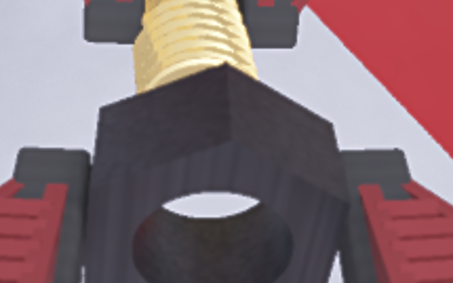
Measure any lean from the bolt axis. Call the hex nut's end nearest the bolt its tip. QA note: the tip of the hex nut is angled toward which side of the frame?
Right
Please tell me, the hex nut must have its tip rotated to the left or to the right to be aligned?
To the left.
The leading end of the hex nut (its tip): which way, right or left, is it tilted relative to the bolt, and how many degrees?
Right, 4.3°
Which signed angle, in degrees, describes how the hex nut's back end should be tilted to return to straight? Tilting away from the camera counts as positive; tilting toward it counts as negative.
+1.7°
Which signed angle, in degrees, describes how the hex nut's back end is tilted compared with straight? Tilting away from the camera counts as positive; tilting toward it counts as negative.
-1.7°
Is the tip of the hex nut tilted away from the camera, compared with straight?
Yes
